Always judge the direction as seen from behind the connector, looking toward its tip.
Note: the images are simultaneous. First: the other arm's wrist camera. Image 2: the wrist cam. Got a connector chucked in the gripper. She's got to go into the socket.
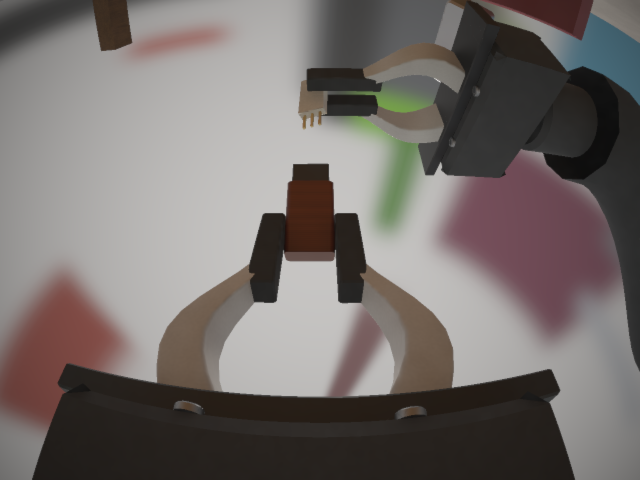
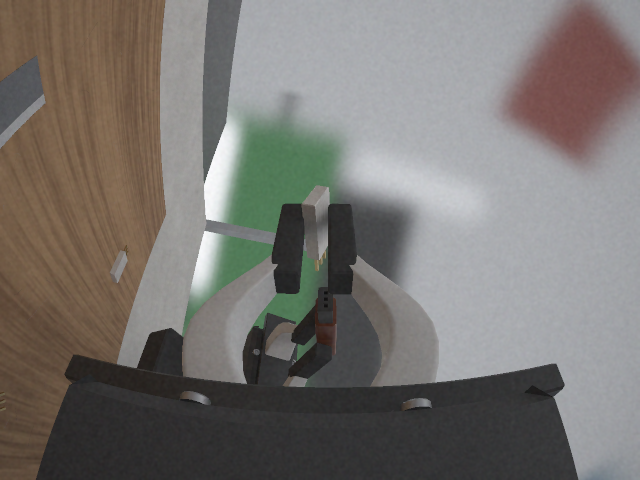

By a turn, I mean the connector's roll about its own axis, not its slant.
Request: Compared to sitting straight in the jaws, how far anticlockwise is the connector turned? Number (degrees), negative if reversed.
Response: -21

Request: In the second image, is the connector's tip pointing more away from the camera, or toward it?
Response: away
